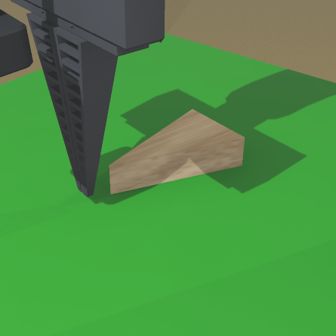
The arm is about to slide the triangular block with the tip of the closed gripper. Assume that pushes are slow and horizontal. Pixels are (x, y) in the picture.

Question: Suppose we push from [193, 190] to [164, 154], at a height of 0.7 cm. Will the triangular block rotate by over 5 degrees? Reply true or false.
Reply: true

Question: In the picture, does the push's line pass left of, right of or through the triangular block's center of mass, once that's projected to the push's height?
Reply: Left of it

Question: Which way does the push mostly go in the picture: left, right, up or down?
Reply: up
